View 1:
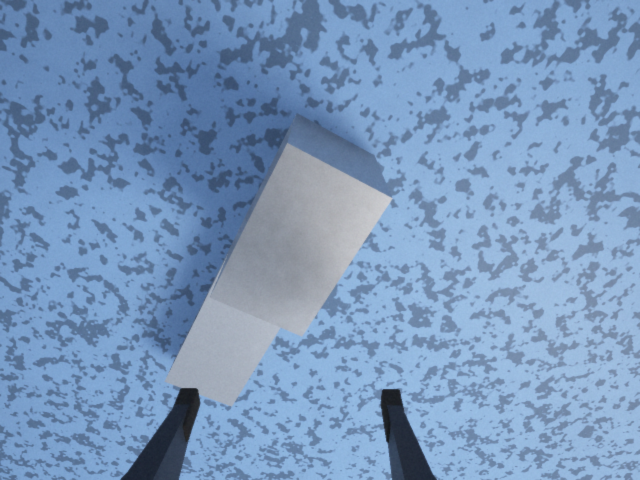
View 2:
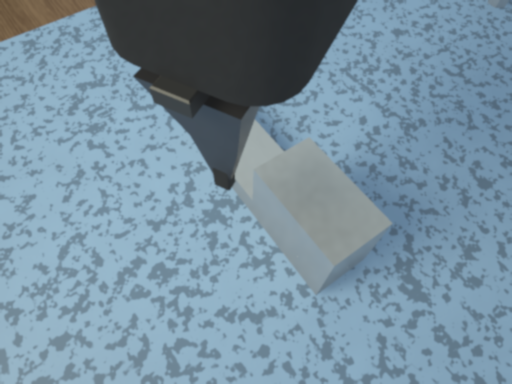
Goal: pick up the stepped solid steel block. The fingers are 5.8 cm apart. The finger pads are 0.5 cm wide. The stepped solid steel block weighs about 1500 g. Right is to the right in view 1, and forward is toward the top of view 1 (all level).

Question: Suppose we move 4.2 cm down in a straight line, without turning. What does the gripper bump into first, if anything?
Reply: Nothing
